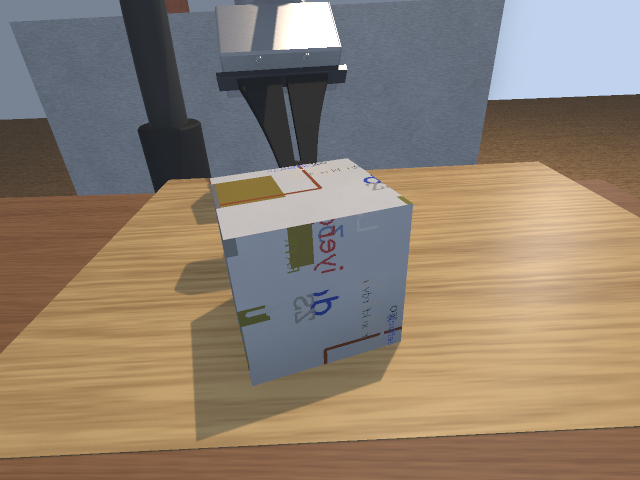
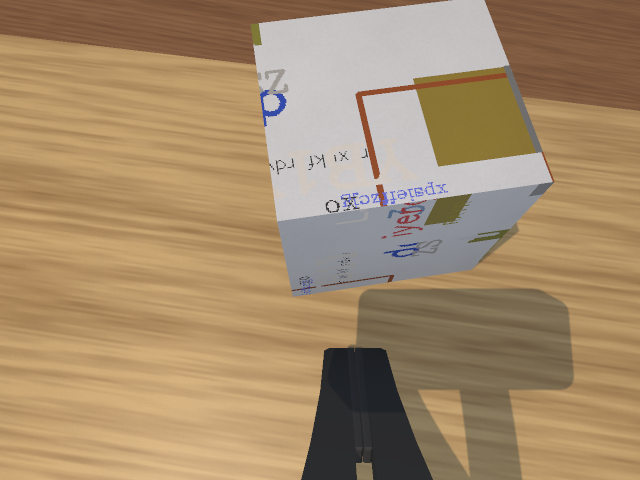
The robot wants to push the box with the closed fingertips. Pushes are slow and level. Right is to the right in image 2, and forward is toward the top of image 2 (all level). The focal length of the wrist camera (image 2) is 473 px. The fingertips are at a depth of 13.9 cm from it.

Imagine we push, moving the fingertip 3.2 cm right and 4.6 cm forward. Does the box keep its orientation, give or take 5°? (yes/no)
no

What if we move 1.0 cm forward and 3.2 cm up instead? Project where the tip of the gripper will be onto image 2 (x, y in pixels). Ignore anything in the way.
(361, 291)

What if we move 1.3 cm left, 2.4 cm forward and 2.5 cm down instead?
(312, 297)
